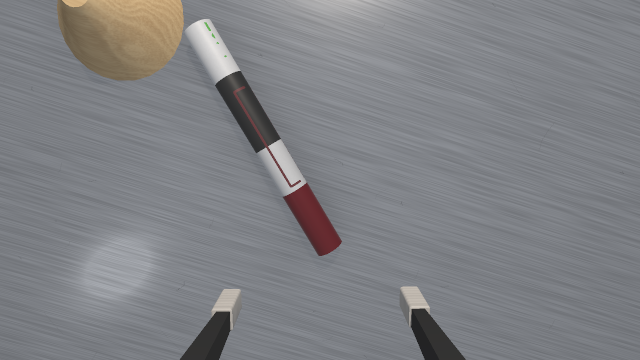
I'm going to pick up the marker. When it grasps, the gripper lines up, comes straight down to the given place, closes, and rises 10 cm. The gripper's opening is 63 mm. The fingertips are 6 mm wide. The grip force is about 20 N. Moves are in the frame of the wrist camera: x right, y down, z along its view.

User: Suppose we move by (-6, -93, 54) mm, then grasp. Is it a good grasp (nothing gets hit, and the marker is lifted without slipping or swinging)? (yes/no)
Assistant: no

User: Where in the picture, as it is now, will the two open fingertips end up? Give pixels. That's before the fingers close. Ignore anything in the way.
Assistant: (252, 97) and (367, 96)

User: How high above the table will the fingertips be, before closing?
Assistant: 6 mm

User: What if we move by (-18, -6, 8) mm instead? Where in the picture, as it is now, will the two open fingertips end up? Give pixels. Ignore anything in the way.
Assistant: (203, 278) and (353, 276)
